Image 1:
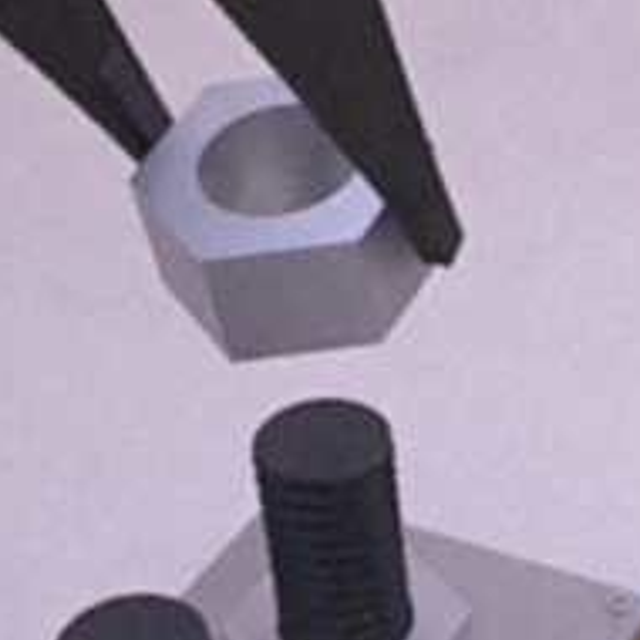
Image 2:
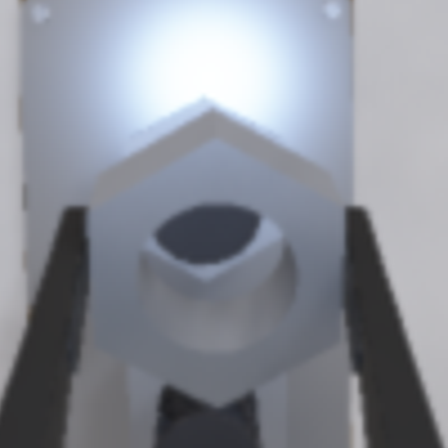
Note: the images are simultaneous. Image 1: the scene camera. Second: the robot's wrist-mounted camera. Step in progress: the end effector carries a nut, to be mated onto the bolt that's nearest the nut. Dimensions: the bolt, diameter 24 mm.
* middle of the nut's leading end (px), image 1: x=306, y=264
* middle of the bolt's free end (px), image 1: x=321, y=436
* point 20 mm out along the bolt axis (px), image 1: x=307, y=333
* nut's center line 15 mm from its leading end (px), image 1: x=286, y=188
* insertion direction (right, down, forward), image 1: [0.06, 0.74, 0.67]
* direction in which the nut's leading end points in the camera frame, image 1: [0.13, 0.59, 0.79]
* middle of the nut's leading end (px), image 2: x=213, y=234
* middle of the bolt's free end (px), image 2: x=203, y=209
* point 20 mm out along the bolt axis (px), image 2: x=203, y=222
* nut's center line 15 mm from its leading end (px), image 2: x=216, y=266
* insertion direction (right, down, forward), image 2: [-0.01, -0.13, 0.99]
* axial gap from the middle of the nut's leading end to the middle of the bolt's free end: 33.2 mm
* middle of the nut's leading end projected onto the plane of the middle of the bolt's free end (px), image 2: x=212, y=211
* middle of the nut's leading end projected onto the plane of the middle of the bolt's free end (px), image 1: x=329, y=440
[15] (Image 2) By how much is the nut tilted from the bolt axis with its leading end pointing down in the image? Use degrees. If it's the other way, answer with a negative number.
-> -11
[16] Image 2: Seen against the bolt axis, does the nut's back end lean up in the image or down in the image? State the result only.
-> down
